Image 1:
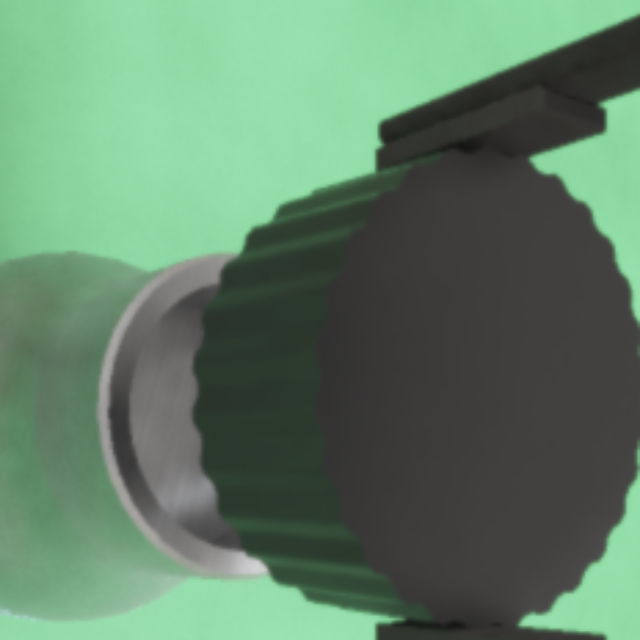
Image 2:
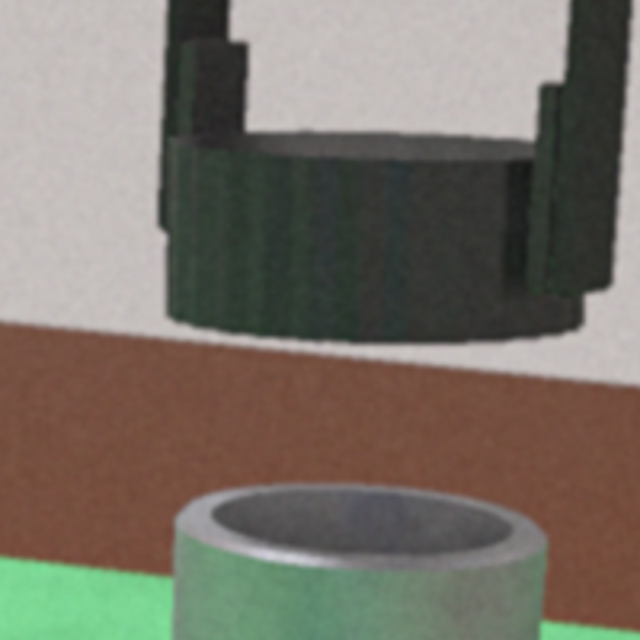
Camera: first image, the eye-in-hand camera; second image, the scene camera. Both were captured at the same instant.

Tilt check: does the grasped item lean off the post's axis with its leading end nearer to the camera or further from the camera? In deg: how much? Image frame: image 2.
nearer, 2 deg
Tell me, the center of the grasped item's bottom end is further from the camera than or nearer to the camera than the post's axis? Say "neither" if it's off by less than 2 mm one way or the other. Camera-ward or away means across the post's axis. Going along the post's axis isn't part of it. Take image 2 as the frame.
neither
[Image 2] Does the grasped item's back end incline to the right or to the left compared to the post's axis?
left
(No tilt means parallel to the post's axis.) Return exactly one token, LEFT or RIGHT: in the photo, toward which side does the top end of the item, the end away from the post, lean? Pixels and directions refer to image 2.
LEFT
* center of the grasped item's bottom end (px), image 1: (368,400)
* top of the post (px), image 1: (246,416)
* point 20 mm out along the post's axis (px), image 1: (354,403)
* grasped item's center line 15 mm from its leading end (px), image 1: (472,394)
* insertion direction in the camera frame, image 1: [-0.58, 0.00, 0.81]
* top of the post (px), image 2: (362,520)
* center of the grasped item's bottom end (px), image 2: (375,318)
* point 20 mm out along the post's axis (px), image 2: (372,338)
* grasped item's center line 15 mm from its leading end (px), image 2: (378,178)
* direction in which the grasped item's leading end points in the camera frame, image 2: [-0.03, 0.99, 0.16]
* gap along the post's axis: 22 mm
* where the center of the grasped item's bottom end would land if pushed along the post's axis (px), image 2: (363,521)
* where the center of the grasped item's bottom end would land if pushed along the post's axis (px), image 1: (246,415)
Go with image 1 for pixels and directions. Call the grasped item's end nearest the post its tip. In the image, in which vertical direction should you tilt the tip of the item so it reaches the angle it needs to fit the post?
Down
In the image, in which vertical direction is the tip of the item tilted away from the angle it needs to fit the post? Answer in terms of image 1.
Up
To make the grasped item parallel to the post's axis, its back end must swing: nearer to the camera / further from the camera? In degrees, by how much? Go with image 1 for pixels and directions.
further, 1 deg
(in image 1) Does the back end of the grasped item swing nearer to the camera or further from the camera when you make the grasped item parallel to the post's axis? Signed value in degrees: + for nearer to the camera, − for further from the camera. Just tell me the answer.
-1
